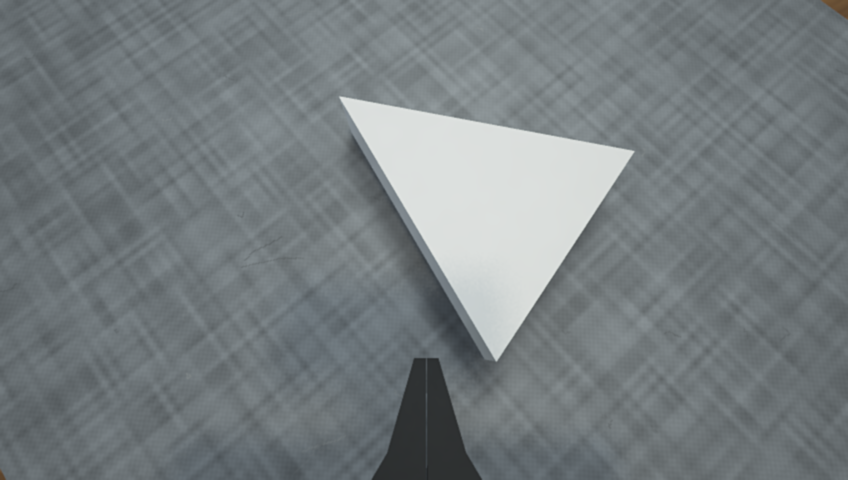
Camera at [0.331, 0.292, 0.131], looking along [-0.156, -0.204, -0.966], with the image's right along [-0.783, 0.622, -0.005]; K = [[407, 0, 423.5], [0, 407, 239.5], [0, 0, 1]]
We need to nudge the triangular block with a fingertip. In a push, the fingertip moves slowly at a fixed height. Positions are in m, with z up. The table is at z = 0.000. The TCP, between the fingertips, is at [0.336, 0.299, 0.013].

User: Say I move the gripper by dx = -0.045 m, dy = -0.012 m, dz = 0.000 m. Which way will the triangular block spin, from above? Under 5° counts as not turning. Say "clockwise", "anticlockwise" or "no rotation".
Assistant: anticlockwise
